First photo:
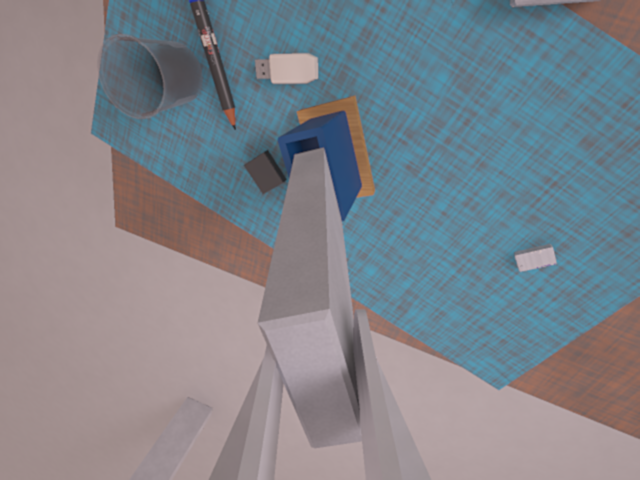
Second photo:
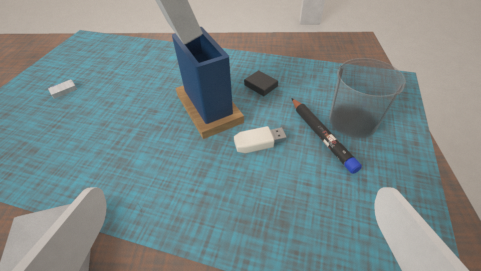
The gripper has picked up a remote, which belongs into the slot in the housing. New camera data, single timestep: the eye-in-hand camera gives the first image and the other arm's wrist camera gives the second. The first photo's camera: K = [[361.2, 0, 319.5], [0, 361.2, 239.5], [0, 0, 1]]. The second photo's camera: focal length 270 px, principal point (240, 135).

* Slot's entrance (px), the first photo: (312, 180)
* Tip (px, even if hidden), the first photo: (319, 189)
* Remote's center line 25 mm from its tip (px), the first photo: (319, 208)
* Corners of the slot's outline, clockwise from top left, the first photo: (285, 143), (316, 136), (337, 215), (308, 219)
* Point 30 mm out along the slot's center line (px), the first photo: (295, 199)
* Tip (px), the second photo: (184, 29)
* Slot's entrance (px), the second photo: (198, 44)
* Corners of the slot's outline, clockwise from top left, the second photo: (177, 35), (198, 29), (222, 55), (198, 63)
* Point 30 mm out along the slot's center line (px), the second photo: (192, 6)
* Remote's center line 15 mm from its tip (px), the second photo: (175, 10)
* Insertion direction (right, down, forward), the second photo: [0.03, 0.67, 0.75]
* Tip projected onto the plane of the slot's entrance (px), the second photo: (188, 46)
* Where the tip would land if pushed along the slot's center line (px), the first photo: (326, 181)

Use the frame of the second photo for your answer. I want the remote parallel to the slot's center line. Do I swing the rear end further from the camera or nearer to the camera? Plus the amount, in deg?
0 degrees

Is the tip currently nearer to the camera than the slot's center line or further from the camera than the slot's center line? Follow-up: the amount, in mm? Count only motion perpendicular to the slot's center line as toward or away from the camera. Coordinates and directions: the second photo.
0 mm

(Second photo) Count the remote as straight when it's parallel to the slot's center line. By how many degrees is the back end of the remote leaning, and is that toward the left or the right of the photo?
16°, toward the left.

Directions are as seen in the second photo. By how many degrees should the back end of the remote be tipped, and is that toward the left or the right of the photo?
16°, toward the right.

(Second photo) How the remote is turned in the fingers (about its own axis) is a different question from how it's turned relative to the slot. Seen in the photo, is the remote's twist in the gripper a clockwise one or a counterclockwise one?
It's a counterclockwise twist.

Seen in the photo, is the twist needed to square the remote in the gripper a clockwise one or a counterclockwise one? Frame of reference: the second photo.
It's a clockwise twist.

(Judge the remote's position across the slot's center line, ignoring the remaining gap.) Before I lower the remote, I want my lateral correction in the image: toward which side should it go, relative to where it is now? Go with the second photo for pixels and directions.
The right.

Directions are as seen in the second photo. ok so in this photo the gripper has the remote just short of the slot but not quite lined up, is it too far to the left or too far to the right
too far to the left

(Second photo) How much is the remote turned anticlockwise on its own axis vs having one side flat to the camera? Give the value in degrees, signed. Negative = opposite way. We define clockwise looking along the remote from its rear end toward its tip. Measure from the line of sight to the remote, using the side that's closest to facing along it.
6
